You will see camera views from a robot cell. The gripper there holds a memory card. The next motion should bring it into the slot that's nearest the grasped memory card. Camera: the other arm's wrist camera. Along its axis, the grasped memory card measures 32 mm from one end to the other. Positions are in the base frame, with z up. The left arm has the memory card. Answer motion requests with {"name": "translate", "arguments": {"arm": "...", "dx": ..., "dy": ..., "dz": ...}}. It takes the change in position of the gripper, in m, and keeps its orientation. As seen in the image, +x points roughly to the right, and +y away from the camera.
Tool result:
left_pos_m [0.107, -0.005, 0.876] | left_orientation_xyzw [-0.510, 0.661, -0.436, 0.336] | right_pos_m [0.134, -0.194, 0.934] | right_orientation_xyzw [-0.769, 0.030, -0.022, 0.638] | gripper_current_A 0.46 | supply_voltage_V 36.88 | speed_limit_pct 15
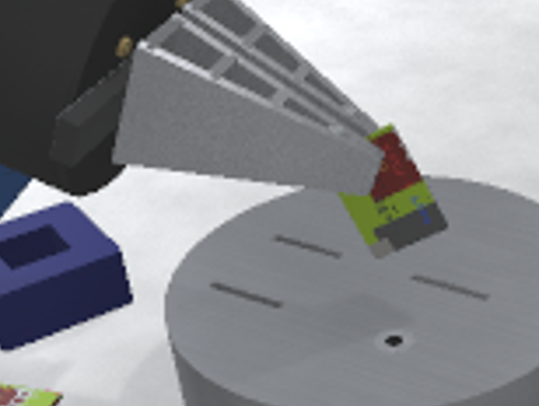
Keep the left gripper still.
{"name": "translate", "arguments": {"arm": "left", "dx": 0.000, "dy": 0.000, "dz": 0.000}}
